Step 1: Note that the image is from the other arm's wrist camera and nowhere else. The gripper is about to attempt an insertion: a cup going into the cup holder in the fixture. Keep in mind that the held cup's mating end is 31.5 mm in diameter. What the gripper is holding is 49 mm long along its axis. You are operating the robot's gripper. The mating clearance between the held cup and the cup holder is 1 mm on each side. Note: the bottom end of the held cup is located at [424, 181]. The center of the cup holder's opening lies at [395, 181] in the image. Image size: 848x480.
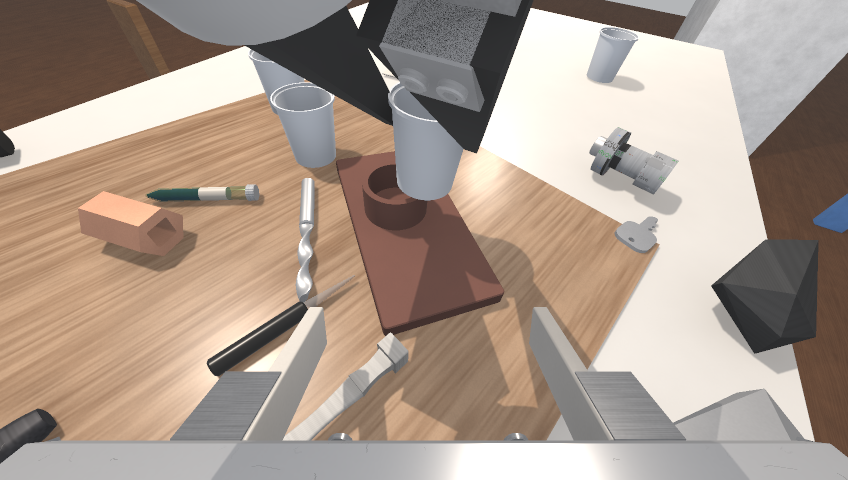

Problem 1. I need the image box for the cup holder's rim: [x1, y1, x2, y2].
[368, 164, 423, 200]
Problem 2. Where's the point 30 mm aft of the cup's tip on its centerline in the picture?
[430, 134]
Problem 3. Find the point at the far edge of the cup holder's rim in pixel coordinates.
[397, 164]
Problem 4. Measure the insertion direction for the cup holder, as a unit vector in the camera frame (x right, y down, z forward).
[-0.07, 0.67, 0.74]
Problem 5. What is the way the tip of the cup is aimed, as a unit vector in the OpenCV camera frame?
[-0.10, 0.67, 0.74]
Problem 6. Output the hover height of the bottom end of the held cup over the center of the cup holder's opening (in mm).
10.2 mm
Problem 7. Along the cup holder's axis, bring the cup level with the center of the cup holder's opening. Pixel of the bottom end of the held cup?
[423, 194]
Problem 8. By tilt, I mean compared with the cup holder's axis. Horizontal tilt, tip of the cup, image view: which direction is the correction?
Right
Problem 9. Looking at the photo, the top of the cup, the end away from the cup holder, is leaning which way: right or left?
right
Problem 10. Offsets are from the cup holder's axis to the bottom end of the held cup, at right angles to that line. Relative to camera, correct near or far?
Far
